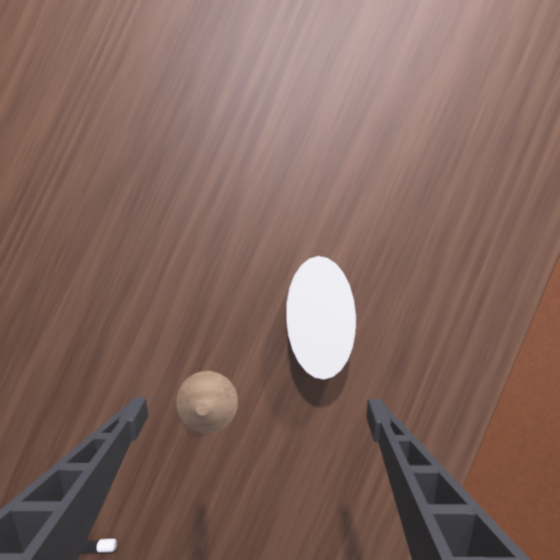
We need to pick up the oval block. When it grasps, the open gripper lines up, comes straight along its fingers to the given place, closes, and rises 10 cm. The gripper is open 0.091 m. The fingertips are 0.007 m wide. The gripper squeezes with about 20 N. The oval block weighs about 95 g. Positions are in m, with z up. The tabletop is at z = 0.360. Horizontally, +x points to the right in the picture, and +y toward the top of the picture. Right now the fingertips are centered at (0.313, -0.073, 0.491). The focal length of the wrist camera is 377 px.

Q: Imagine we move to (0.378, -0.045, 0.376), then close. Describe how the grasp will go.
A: A finger hits the oval block on the way in.

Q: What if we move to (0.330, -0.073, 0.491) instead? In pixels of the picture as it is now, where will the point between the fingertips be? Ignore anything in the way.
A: (298, 407)

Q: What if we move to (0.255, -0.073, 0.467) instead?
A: (138, 391)

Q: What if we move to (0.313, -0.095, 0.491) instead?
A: (256, 461)

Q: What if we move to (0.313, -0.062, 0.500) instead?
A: (256, 386)

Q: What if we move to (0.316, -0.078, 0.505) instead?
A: (262, 432)

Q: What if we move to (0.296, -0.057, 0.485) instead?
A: (219, 364)
